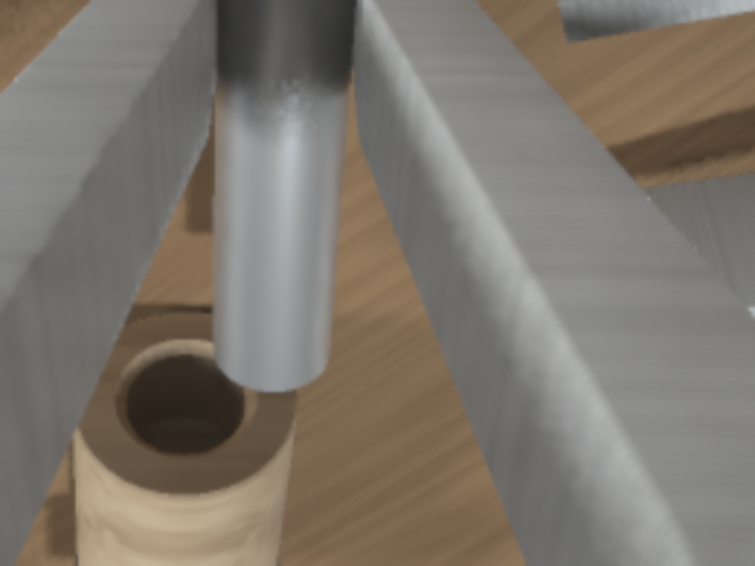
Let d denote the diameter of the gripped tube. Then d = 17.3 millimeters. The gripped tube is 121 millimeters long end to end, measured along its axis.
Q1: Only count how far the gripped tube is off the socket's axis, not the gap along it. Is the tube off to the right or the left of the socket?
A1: It's off to the right.

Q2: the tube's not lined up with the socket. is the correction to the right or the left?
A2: to the left

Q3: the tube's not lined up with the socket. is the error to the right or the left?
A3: to the right

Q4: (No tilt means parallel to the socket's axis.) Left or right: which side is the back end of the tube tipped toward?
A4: Left

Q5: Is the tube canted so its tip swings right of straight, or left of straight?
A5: Right

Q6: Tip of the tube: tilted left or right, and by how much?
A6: Right by 3°

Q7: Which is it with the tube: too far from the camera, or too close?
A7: Too close to the camera, 4.9 mm.

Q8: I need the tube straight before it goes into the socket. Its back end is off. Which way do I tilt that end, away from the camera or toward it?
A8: Toward the camera.

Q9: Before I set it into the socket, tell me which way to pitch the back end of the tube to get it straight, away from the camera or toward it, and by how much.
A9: Toward the camera by 5°
